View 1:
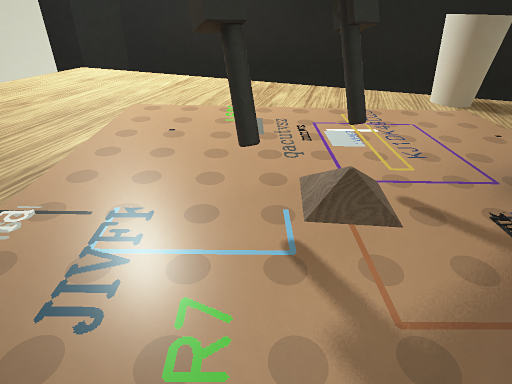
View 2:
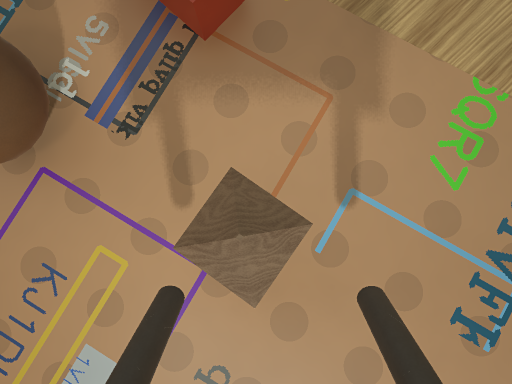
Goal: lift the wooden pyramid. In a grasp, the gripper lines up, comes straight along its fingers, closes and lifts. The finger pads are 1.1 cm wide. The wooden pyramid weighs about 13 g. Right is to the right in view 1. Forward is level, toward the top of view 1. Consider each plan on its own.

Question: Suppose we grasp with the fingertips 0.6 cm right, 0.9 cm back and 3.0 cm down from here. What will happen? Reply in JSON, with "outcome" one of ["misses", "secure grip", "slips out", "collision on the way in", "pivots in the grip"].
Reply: {"outcome": "slips out"}

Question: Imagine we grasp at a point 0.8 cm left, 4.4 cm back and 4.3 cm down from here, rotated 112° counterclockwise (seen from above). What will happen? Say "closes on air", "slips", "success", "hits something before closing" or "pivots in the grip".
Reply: hits something before closing
